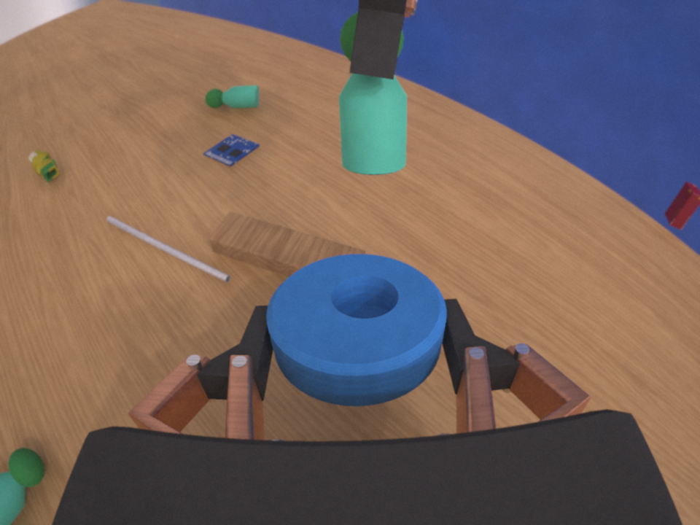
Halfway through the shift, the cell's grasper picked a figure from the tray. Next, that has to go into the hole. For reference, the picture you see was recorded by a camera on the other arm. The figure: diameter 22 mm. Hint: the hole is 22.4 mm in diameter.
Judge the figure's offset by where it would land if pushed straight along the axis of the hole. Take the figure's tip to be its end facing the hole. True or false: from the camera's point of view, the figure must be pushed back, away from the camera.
False
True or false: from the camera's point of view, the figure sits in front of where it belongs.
False
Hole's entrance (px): (364, 295)
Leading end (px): (373, 164)
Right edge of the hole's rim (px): (398, 295)
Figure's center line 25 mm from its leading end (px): (372, 92)
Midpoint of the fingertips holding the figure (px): (374, 76)
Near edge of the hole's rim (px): (364, 318)
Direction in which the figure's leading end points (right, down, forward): [0.03, 0.83, 0.56]
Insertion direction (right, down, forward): [0.03, 0.83, 0.56]
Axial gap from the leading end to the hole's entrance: 35.6 mm
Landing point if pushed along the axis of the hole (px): (374, 250)
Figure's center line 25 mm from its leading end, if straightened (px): (372, 92)
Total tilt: 0.0 degrees
